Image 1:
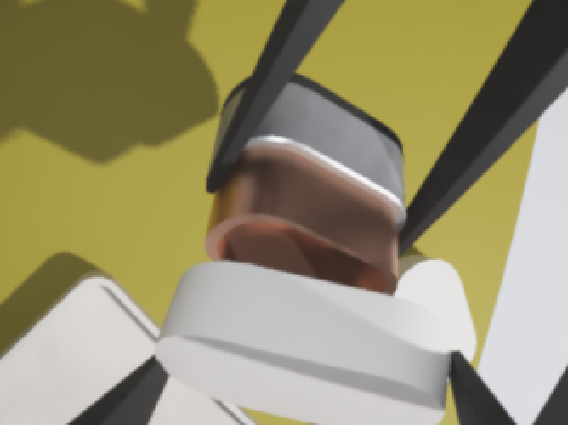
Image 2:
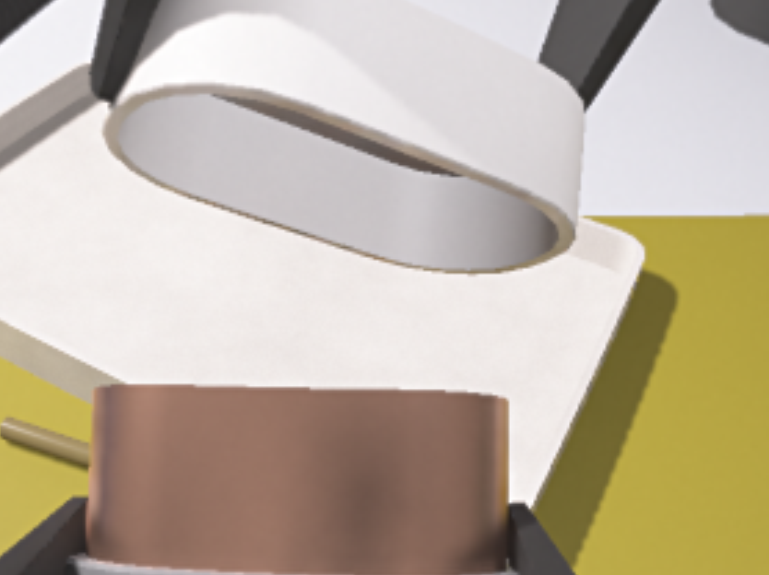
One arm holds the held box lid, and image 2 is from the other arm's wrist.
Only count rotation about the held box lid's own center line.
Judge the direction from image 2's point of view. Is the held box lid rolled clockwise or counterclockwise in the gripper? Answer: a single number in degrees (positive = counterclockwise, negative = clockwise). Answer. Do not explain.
+9

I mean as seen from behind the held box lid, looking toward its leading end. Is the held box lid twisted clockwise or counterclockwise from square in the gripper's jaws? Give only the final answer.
Clockwise

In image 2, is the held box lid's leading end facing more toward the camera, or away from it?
Toward

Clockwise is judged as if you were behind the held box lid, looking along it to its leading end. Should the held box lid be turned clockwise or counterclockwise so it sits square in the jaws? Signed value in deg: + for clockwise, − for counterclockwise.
-9
